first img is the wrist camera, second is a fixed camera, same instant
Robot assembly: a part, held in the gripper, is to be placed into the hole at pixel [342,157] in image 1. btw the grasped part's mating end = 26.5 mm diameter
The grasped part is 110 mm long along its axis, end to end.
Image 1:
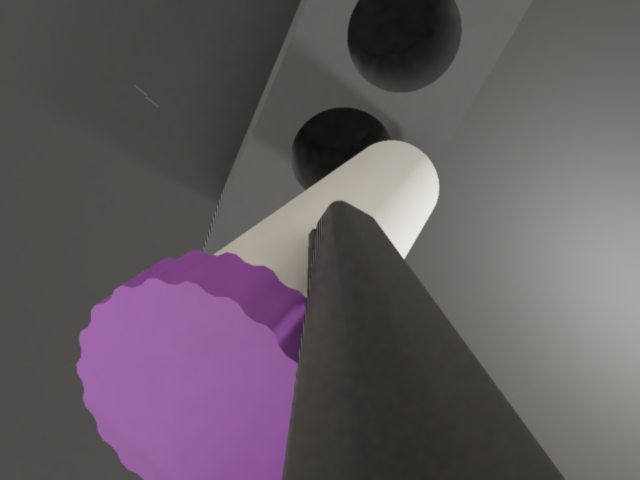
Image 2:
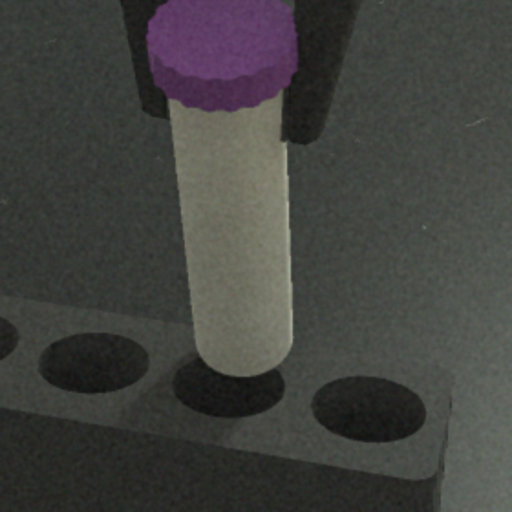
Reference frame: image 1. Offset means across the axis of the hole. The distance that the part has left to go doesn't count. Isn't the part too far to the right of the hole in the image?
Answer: Yes

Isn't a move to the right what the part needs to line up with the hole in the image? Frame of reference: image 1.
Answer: No

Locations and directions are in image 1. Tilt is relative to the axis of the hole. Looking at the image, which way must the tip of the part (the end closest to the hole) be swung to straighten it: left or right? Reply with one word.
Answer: left

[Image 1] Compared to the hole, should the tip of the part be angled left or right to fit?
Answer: Left.

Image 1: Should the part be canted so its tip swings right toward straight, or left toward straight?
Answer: Left

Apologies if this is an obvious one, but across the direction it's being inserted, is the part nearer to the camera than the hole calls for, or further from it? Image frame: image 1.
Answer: further

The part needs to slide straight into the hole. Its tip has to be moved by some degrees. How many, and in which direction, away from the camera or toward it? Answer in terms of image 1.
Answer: 13 degrees, toward the camera.
